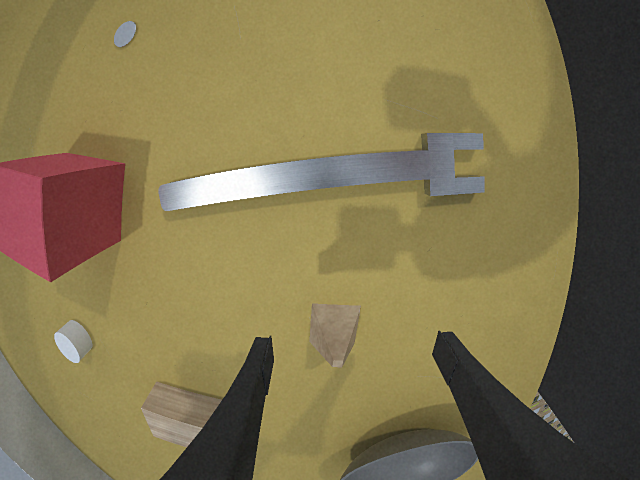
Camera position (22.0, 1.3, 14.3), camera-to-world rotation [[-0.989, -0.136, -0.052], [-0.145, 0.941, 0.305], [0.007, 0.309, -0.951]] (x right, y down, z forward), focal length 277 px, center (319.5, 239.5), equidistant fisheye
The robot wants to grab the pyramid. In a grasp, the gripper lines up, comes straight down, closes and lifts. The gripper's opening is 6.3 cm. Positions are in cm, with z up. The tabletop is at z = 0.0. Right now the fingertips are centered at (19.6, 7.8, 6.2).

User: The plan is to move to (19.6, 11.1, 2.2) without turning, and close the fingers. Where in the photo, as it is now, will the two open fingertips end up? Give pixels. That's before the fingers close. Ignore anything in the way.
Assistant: (278, 344) and (390, 343)

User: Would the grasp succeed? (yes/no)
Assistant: yes

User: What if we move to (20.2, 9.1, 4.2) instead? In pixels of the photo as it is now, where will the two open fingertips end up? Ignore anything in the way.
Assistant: (264, 338) and (400, 337)

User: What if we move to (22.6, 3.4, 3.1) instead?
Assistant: (222, 205) and (372, 204)

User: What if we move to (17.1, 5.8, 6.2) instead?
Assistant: (348, 311) and (501, 301)

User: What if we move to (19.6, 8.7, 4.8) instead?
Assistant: (276, 342) and (418, 338)

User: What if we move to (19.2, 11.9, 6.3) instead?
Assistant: (276, 413) and (411, 408)

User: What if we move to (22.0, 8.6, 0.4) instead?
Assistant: (244, 284) and (354, 285)

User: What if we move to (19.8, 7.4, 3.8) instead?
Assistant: (275, 304) and (415, 302)

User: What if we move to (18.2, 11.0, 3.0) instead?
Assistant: (304, 357) and (418, 352)
